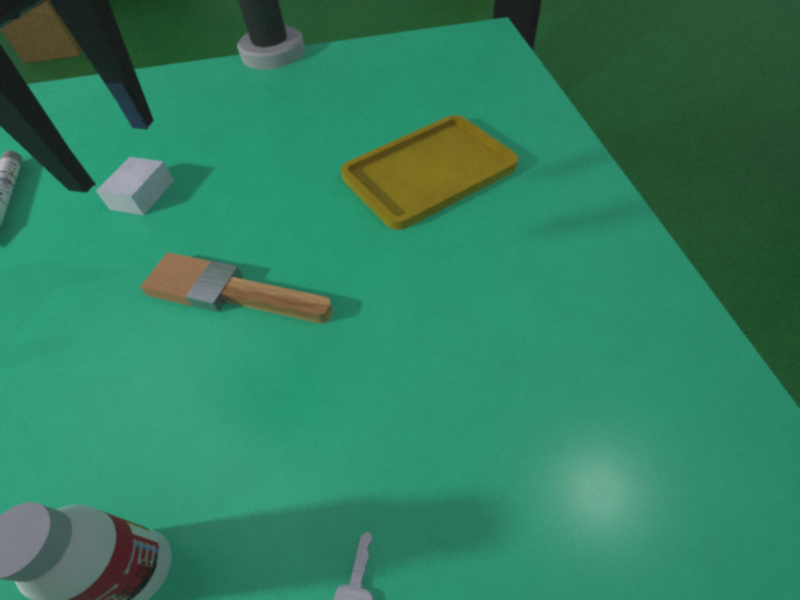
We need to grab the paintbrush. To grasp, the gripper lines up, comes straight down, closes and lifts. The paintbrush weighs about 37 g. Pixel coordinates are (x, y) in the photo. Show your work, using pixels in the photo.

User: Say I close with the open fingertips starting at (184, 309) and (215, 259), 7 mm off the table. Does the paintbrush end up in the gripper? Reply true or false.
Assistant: Way in: clear.
The fingers overlap it by 6 mm from their tips.
Width at the pads: 40 mm
Once gripped, the pads press on it head-on.
Weight: about 37 g
Center of mass: (225, 288), 23 mm horizontally from the middle of where it's gripped
The pads can hold that.
Answer: true
